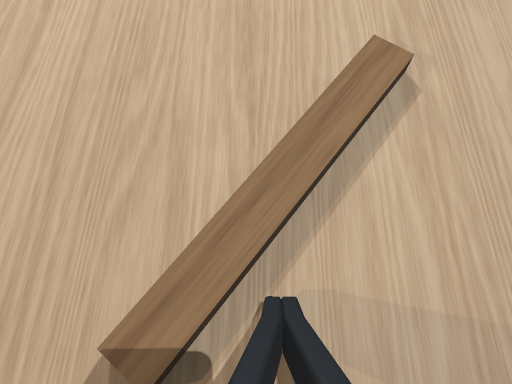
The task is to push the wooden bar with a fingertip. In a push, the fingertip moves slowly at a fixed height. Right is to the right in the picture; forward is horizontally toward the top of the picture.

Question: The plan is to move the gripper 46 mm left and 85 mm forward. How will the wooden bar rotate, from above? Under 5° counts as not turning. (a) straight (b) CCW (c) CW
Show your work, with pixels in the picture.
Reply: The push goes from (280, 315) to (204, 175).
In the picture, it goes mostly up.
The center of mass is at (284, 180).
The push's line passes left of the center of mass.
Pushing up, left of the center of mass, turns it clockwise.
Answer: c
